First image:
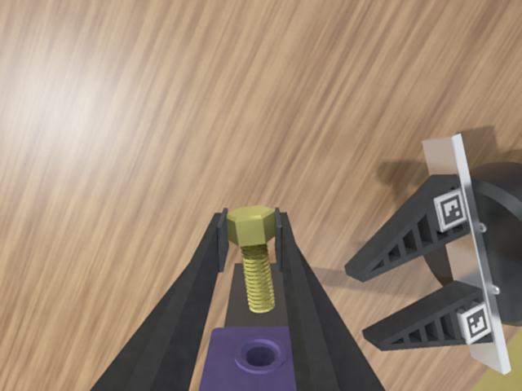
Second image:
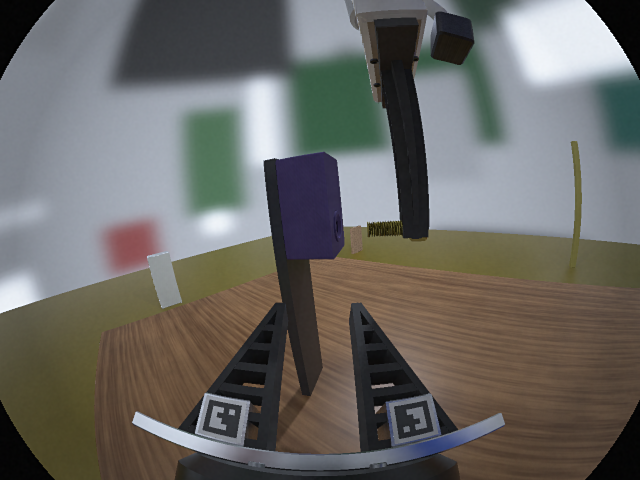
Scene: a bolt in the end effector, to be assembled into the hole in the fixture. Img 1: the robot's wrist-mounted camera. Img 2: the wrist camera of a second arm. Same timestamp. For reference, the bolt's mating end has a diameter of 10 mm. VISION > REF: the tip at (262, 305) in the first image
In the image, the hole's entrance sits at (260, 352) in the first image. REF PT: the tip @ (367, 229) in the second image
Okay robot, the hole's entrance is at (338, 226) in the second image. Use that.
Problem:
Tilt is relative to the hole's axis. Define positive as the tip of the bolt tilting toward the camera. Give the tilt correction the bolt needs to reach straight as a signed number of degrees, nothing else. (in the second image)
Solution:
-7

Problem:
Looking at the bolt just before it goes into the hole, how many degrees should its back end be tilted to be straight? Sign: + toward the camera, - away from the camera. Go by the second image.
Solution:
+7°

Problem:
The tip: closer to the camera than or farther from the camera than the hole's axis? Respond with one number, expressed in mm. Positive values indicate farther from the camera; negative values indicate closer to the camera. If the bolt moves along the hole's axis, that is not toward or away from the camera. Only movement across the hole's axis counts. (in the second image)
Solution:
-0.4
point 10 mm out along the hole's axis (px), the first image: (260, 329)
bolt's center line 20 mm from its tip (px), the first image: (255, 256)
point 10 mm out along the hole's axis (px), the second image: (354, 225)
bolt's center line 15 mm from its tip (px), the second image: (391, 228)
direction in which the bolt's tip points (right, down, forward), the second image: [-0.98, 0.04, 0.18]
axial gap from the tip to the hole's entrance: 17.9 mm
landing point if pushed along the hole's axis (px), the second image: (339, 230)
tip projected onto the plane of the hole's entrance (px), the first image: (262, 346)

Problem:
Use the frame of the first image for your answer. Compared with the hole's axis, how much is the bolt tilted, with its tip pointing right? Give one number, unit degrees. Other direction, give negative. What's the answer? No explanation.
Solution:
7

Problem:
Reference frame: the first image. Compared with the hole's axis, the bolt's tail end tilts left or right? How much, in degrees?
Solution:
7 degrees left
